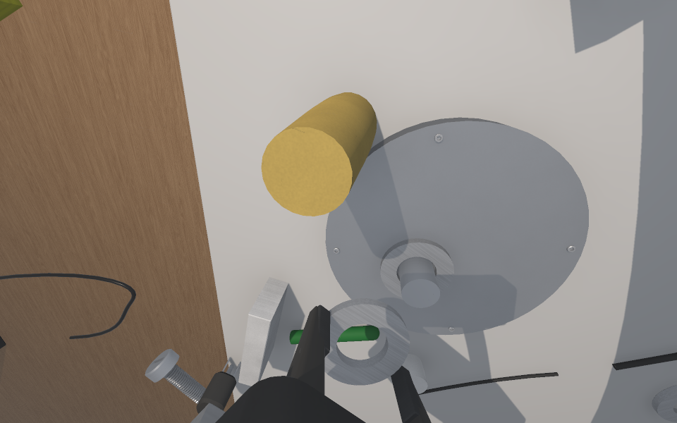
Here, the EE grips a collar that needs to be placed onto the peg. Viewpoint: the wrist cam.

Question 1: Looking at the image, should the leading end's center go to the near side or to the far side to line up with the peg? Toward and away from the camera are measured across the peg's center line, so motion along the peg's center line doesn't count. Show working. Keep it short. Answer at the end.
Leading end at [361, 338], peg at [420, 294]
Gap along the axis ≈ 32.5 mm
Pushed straight on, it lands at [364, 295]
Its miss has a component of 1.6 px to the far side
Scale that way ≈ 1.18 px/mm
Offset = 1.6 / 1.18 = 1.4 mm
Answer: near side
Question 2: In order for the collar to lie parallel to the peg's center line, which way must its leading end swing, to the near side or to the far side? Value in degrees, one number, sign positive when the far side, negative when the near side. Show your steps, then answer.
If it were straight, the collar would be seen about 52° from end-on
It's seen about 41° from end-on
Its rear end leans 52 - 41 = 11° to the near side, so its leading end points to the far side
Answer: -11
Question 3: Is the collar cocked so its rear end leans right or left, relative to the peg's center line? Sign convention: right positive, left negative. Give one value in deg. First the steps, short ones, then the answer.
Leading end at [361, 338]
10 mm back along its center line: [363, 353]
If it were straight, that would be at [360, 355]
The difference has a component of 3.6 px right
At about 1.94 px/mm, that's 3.6 / 1.94 = 1.9 mm
Its rear end leans asin(1.9 / 10) = 11° that way, so its leading end points left
Answer: 11
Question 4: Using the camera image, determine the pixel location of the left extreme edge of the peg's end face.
[401, 294]
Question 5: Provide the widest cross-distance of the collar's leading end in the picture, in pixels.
92 px
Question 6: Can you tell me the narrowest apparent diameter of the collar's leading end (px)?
78 px
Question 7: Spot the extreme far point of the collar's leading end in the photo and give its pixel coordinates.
[366, 376]
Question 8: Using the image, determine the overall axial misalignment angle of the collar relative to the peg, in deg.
15°
